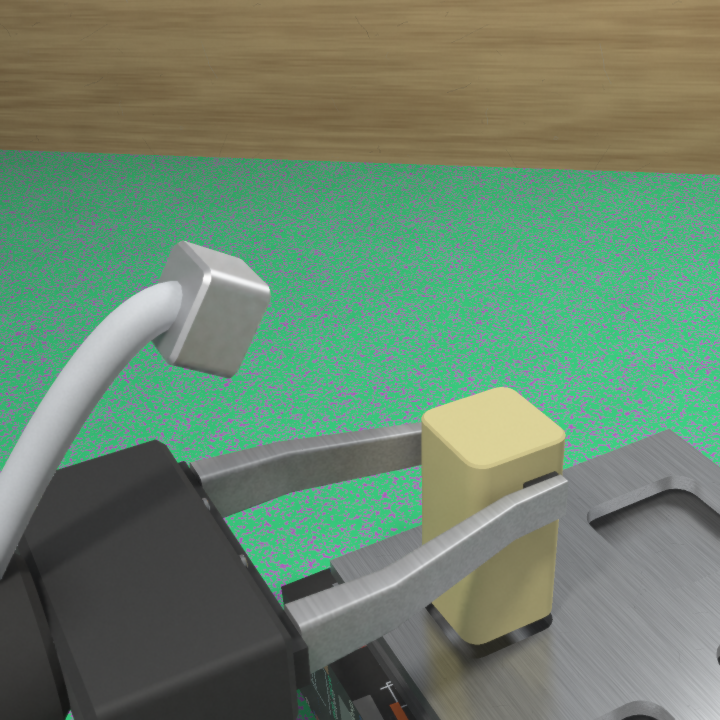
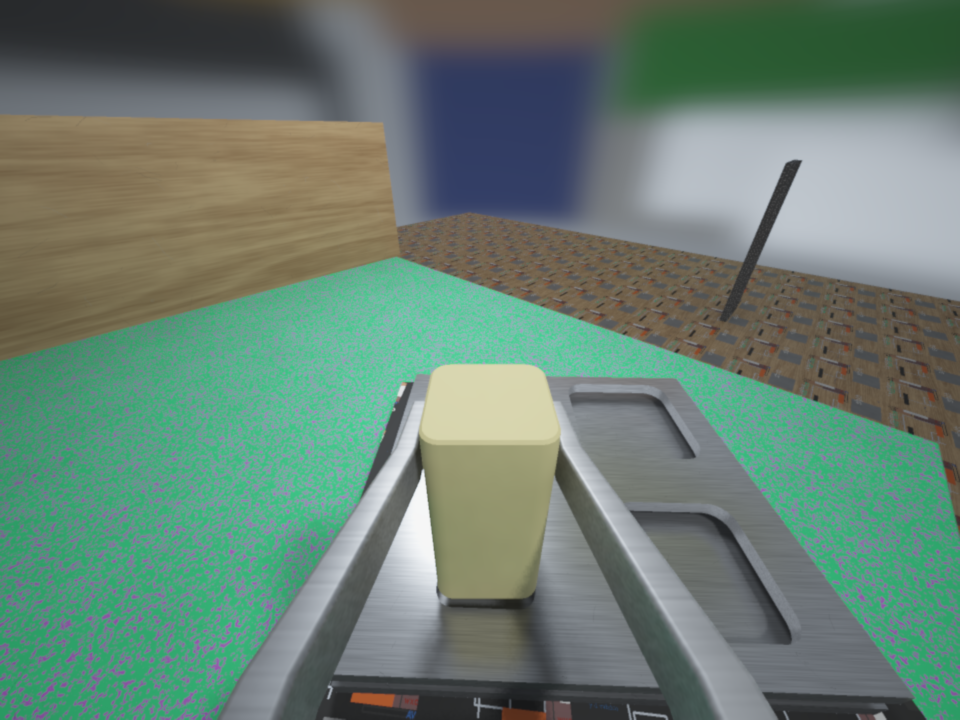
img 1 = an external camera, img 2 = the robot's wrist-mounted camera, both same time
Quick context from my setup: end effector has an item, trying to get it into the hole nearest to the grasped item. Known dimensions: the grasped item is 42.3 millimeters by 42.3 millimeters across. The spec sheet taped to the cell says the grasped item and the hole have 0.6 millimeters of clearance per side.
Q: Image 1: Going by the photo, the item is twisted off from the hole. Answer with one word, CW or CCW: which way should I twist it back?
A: CW

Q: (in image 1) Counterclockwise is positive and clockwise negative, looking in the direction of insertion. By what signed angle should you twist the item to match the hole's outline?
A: -2°

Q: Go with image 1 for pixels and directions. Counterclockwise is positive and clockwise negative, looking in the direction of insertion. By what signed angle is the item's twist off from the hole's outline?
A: +2°

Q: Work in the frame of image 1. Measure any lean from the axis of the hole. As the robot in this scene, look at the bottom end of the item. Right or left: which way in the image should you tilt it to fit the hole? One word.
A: right
